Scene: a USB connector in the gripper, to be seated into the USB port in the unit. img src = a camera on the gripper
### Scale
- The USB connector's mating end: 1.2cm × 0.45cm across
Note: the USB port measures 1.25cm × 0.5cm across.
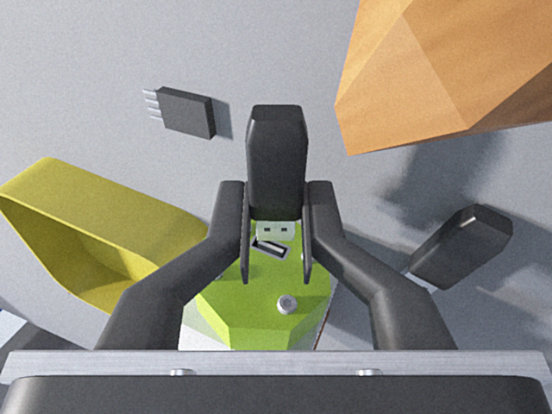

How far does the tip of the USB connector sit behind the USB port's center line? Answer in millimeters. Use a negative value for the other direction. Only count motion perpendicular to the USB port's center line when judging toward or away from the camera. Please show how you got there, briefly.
Tip at [275, 235], USB port at [269, 246]
Gap along the axis ≈ 11.4 mm
Pushed straight in, it lands at [273, 255]
Its miss has a component of 8.0 px toward the viewer
Scale that way ≈ 2.32 px/mm
Offset = 8.0 / 2.32 = 3.4 mm
Answer: -3.4
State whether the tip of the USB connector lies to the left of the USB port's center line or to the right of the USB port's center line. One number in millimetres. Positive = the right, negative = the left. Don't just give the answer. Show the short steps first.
Tip at [275, 235], USB port at [269, 246]
Gap along the axis ≈ 11.4 mm
Pushed straight in, it lands at [273, 255]
Its miss has a component of 4.7 px to the right
Scale that way ≈ 2.82 px/mm
Offset = 4.7 / 2.82 = 1.7 mm
Answer: 1.7
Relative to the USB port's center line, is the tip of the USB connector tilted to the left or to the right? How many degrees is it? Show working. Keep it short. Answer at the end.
Tip at [275, 235]
30 mm back along its center line: [276, 164]
If it were straight, that would be at [281, 165]
The difference has a component of 5.5 px to the left
At about 3.78 px/mm, that's 5.5 / 3.78 = 1.5 mm
Its rear end leans asin(1.5 / 30) = 3° that way, so its tip points to the right
Answer: 3 degrees right
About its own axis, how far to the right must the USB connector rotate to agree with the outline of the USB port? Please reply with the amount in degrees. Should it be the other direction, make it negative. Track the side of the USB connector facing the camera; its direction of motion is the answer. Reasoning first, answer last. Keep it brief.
Across its tip, its midline runs from [257, 235] to [293, 235]
Matched to the USB port, that would run from [259, 229] to [292, 241]
So it's rolled about 25° to the right
Answer: -25
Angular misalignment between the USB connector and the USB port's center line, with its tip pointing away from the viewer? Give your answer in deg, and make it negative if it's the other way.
-1
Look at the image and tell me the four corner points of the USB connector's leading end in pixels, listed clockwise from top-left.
[257, 230], [293, 230], [294, 240], [256, 240]
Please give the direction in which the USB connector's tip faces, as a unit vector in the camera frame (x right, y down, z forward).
[-0.01, 0.69, 0.72]
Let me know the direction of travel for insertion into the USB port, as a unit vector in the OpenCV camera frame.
[-0.06, 0.67, 0.74]
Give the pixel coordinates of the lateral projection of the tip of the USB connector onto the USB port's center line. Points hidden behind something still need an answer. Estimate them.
[271, 226]
